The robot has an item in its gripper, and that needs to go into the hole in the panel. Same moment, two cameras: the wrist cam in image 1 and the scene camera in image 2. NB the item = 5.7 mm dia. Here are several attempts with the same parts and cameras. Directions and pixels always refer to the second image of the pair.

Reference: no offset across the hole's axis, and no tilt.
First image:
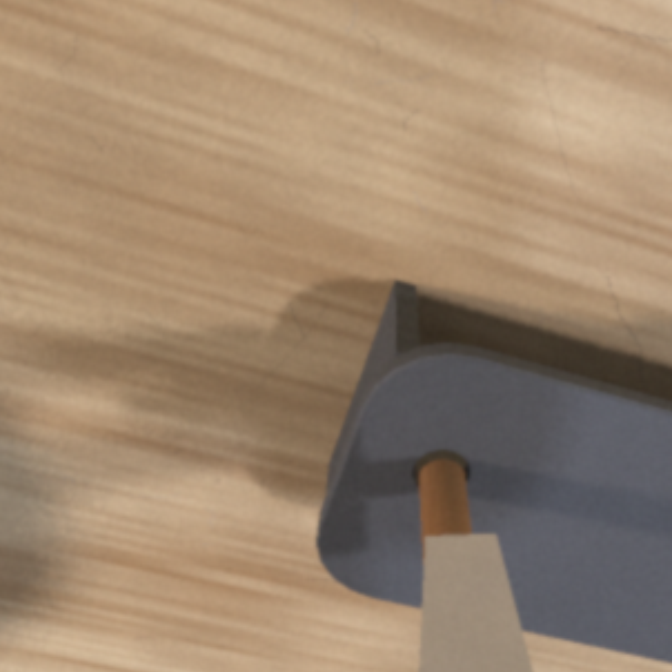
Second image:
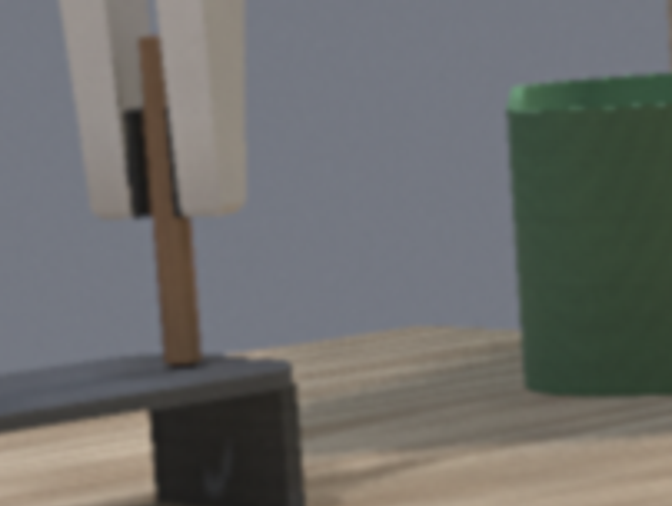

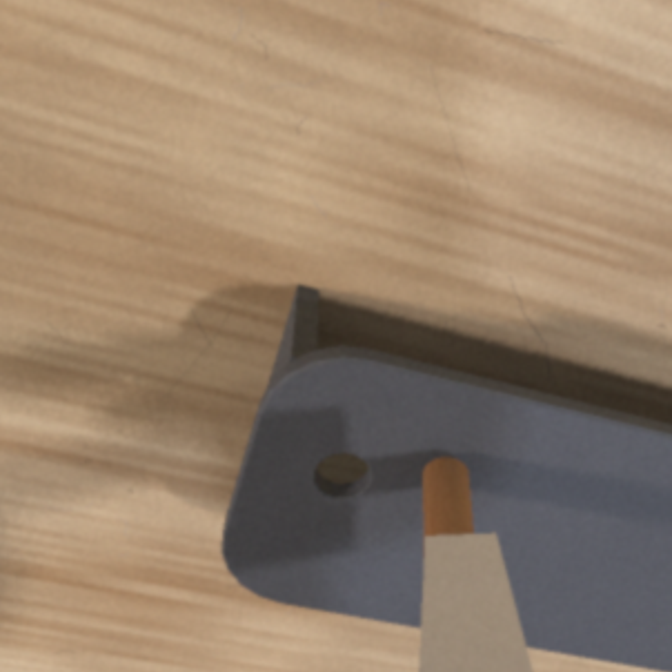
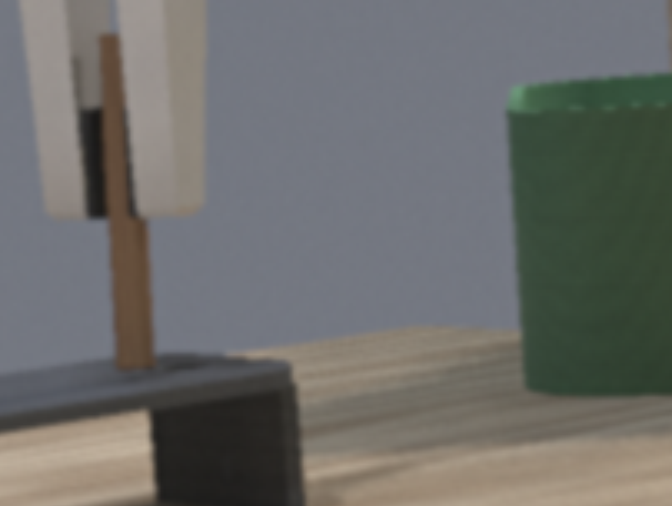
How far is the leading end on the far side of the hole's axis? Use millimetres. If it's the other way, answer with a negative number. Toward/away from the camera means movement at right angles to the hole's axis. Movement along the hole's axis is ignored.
-11
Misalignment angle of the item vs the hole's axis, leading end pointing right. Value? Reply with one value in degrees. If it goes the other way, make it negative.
-2

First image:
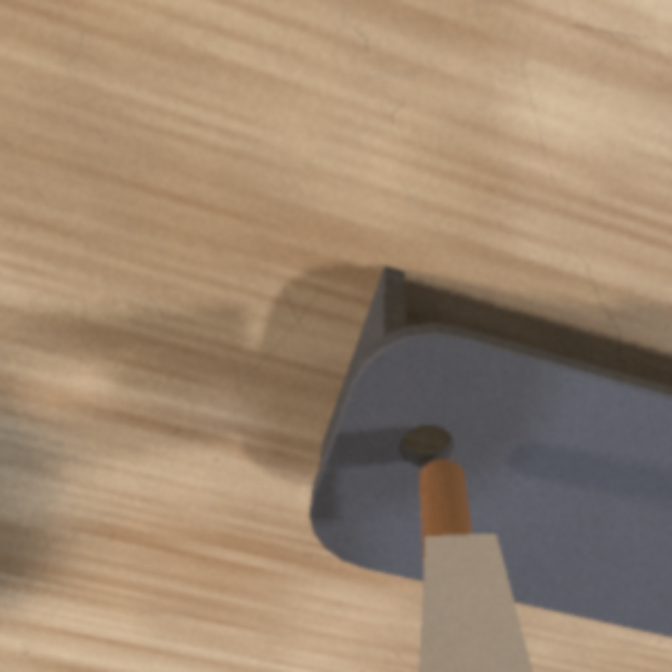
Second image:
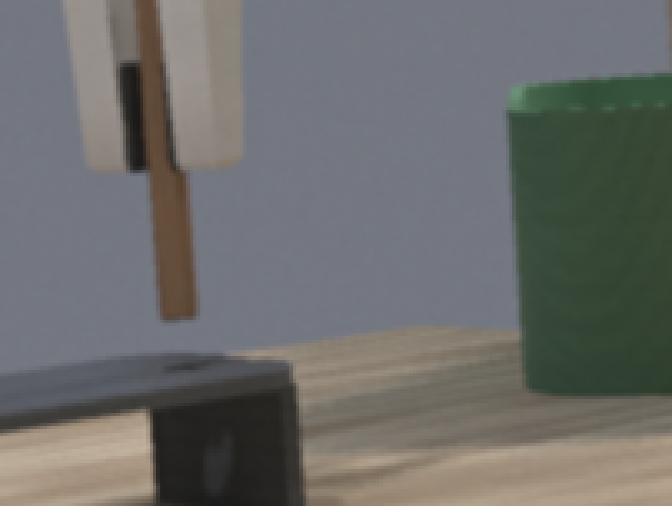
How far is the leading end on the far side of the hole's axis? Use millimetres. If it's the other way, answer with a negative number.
-2
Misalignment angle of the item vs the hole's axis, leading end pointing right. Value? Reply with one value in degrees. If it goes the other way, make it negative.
0
